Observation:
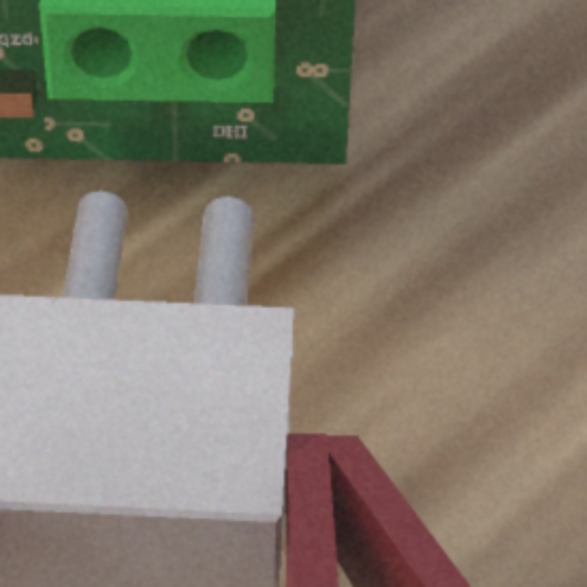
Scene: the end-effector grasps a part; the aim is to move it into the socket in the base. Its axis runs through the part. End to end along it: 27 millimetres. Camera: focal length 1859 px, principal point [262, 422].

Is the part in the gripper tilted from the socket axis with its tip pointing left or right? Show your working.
Tip at [165, 212]
20 mm back along its center line: [135, 456]
If it were straight, that would be at [148, 449]
The difference has a component of 12.4 px left
At about 17.81 px/mm, that's 12.4 / 17.81 = 0.7 mm
Its back end leans asin(0.7 / 20) = 2° that way, so its tip points right
Answer: Right
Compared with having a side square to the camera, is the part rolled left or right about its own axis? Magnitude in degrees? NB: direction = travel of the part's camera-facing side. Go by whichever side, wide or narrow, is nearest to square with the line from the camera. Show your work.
Across its tip, its midline runs from [79, 208] to [252, 216]
Square to the camera, that would run from [79, 201] to [251, 224]
So it's rolled about 7° left
Answer: Left, 7°
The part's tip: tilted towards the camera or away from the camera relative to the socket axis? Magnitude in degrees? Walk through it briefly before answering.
If it were straight, the part would be seen about 42° from end-on
It's seen about 44° from end-on
Its back end leans 44 - 42 = 2° away from the camera, so its tip points towards the camera
Answer: Towards, 2°
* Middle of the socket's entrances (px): [158, 58]
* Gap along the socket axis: 16.0 mm
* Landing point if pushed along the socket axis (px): [177, 58]
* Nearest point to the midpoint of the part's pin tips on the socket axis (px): [145, 212]
